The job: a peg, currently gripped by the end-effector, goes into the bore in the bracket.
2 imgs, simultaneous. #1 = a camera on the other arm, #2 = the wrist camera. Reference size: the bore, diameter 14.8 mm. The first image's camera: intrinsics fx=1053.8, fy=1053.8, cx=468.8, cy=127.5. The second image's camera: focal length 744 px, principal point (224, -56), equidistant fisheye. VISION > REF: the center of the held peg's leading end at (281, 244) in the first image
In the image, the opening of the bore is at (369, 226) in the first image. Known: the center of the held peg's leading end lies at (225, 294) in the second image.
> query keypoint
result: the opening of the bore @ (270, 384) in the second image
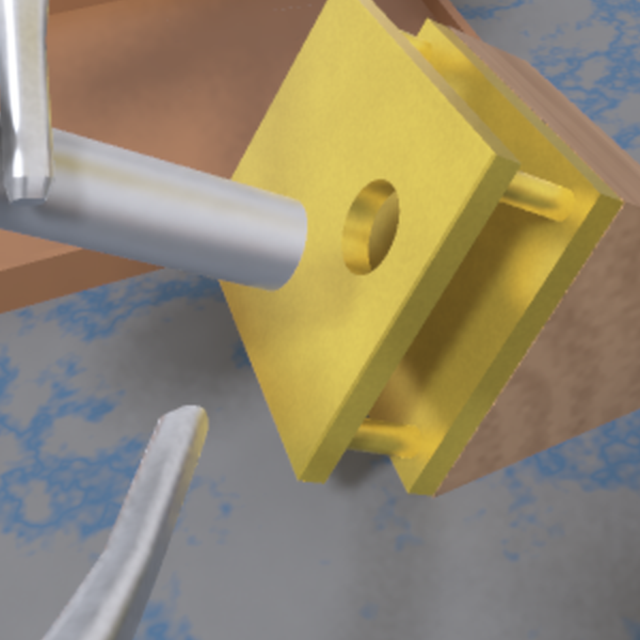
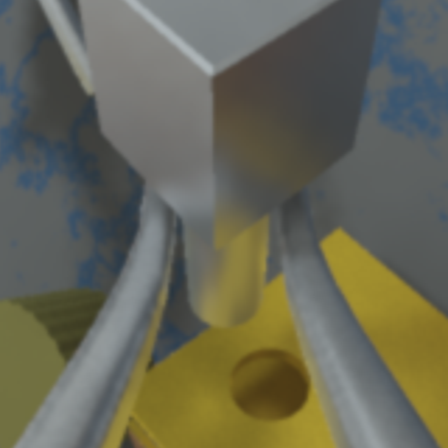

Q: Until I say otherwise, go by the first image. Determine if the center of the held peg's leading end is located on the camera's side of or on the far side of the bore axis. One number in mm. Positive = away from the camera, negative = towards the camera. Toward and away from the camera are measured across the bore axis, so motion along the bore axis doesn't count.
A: -11.2
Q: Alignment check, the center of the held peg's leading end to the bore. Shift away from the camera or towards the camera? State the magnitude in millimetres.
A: 11.2 mm away
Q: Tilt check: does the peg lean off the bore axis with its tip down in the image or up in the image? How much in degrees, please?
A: 0°
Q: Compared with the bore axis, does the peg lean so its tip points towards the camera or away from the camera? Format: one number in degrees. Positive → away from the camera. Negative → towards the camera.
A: 0
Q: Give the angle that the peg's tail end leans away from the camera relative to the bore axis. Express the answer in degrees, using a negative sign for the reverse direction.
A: 0
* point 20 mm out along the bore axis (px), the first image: (252, 192)
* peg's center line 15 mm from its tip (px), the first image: (174, 216)
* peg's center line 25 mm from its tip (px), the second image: (226, 216)
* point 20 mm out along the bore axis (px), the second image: (276, 343)
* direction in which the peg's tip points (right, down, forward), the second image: [0.00, 0.80, 0.60]
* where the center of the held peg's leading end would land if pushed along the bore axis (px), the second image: (225, 338)
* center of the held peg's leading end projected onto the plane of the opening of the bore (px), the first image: (399, 275)
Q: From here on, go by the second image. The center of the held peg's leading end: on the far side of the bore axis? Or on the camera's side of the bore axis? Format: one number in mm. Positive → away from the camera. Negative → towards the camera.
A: 8.9
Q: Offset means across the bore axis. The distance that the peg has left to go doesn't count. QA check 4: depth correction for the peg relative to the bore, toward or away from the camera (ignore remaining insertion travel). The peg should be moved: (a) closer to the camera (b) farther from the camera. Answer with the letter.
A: a
